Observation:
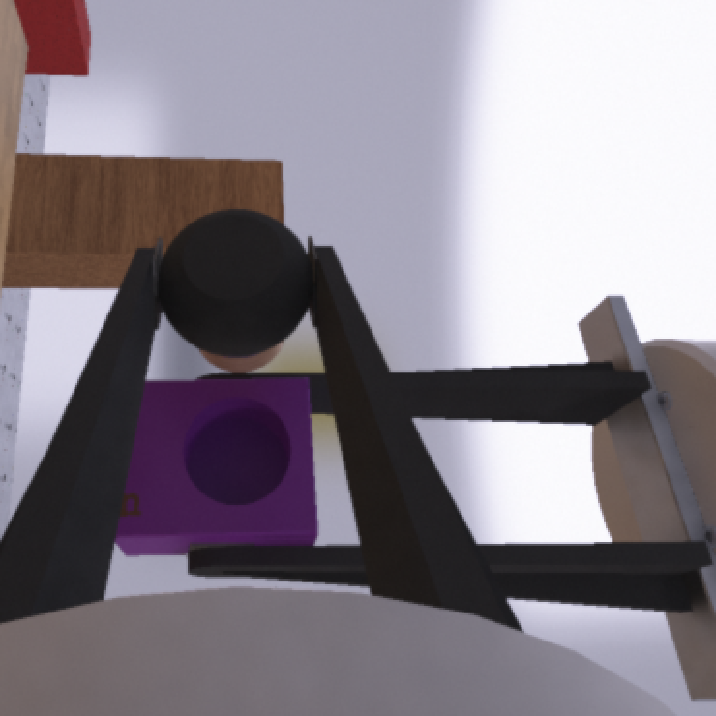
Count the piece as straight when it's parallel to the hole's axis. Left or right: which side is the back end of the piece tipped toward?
Left
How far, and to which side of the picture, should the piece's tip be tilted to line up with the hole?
2° to the left
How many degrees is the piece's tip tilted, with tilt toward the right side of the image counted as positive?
2°
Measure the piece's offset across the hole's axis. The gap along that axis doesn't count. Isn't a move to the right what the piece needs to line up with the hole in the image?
No
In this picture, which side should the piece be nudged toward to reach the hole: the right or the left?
It should be nudged toward the left.
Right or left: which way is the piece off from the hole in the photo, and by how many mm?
Right, 1.9 mm
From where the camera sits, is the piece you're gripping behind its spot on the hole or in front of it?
Behind
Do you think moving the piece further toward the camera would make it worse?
No
